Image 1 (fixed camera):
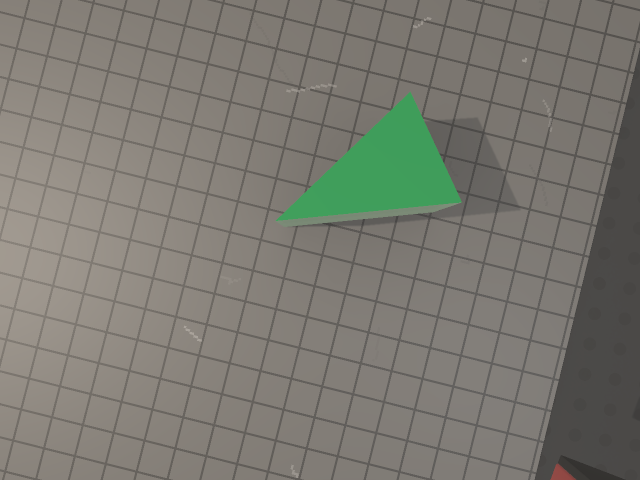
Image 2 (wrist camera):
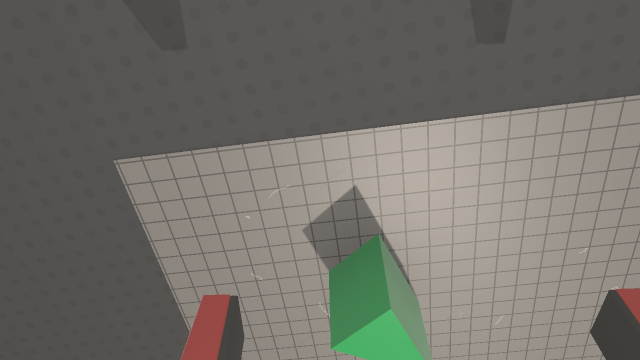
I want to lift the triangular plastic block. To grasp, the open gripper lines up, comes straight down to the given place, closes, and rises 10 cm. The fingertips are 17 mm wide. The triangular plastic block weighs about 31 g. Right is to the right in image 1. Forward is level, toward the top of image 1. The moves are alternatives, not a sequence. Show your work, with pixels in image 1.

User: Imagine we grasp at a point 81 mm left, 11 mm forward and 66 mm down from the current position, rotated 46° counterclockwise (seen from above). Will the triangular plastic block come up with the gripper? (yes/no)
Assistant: Open fingertips: (237, 82) and (366, 357)
Their height above the table: 15 mm
Way in: clear.
The fingers overlap it by 30 mm from their tips.
Width at the pads: 9 mm
Once gripped, the pads press on it about 20° from head-on.
Weight: about 31 g
Center of mass: (375, 180), 24 mm horizontally from the middle of where it's gripped
The pads can hold that.
Answer: yes

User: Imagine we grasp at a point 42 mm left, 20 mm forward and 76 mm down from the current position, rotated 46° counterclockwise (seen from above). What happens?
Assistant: Open fingertips: (358, 63) and (482, 326)
Their height above the table: 5 mm
Way in: clear.
The fingers overlap it by 39 mm from their tips.
Width at the pads: 31 mm
Once gripped, the pads press on it head-on.
Weight: about 31 g
Center of mass: (375, 180), 13 mm horizontally from the middle of where it's gripped
The pads can hold that.
Answer: It's held firmly, and lifts cleanly.

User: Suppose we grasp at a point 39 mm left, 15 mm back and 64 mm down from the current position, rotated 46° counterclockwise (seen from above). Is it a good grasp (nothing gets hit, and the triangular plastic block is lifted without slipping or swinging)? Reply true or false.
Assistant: Open fingertips: (370, 167) and (502, 445)
Their height above the table: 17 mm
Way in: a finger hits the triangular plastic block at (349, 162).
Answer: false

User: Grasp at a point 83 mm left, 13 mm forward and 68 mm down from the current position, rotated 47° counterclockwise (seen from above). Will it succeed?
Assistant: Open fingertips: (231, 80) and (362, 352)
Their height above the table: 14 mm
Way in: clear.
The fingers overlap it by 31 mm from their tips.
Width at the pads: 8 mm
Once gripped, the pads press on it about 20° from head-on.
Weight: about 31 g
Center of mass: (375, 180), 25 mm horizontally from the middle of where it's gripped
The pads can hold that.
Answer: Yes

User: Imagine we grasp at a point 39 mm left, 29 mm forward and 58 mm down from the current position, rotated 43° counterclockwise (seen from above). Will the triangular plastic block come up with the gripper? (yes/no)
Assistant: Open fingertips: (382, 12) and (500, 306)
Their height above the table: 23 mm
Way in: clear.
The fingers overlap it by 21 mm from their tips.
Width at the pads: 32 mm
Once gripped, the pads press on it head-on.
Weight: about 31 g
Center of mass: (375, 180), 15 mm horizontally from the middle of where it's gripped
The pads can hold that.
Answer: yes
